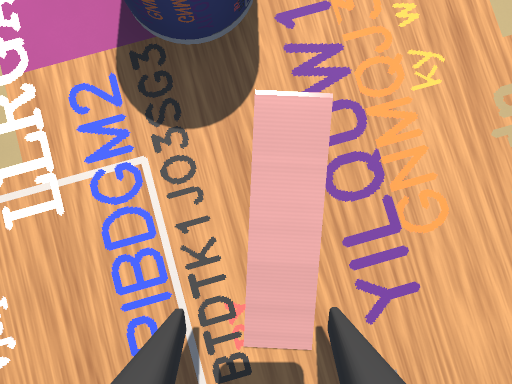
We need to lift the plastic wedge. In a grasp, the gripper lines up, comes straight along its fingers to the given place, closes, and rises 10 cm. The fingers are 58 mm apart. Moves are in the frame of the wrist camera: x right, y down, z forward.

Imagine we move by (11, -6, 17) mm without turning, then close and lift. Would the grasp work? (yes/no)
no
